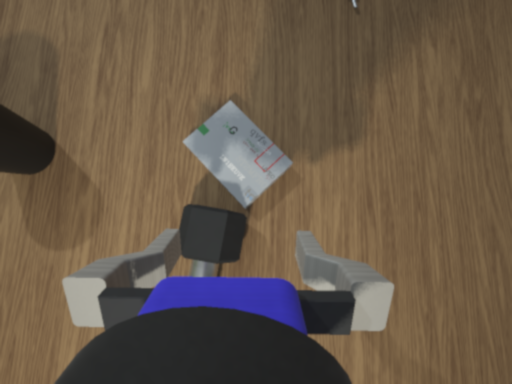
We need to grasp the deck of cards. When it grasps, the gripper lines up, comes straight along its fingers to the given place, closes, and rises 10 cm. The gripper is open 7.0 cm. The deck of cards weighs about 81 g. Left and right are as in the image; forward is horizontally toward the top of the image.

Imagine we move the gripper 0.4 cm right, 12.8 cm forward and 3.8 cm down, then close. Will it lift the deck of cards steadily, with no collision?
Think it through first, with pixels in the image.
Open fingertips: (206, 85) and (289, 86)
Their height above the table: 5.4 cm
Way in: clear.
Between the pads: nothing. They close 7.6 cm to the side of it.
Answer: No.

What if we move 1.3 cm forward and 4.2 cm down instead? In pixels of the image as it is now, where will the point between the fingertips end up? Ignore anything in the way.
(242, 222)

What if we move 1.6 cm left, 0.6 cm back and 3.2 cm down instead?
(219, 248)
